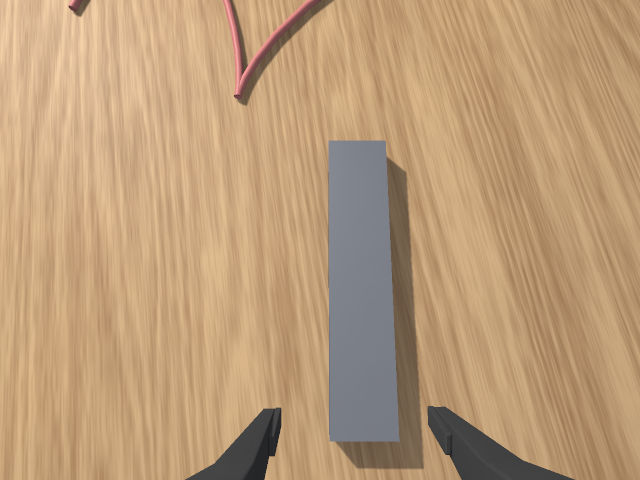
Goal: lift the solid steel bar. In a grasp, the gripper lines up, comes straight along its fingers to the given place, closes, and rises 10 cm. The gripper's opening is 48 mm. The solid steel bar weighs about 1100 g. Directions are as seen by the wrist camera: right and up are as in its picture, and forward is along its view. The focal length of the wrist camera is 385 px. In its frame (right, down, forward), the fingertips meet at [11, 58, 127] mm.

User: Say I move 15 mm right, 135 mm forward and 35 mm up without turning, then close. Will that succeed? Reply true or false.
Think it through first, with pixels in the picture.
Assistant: Open fingertips: [322, 273] and [393, 272]
Their height above the table: 8 mm
Way in: clear.
The fingers overlap it by 11 mm from their tips.
Width at the pads: 40 mm
Once gripped, the pads press on it head-on.
Weight: about 1100 g
Center of mass: [359, 278]
The pads can hold that.
Answer: true

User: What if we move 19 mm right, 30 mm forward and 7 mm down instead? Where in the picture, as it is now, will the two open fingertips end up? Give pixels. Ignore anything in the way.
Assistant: [334, 400] and [453, 398]

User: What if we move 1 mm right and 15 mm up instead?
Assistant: [284, 369] and [430, 368]

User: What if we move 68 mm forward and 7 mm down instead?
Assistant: [294, 369] and [389, 368]
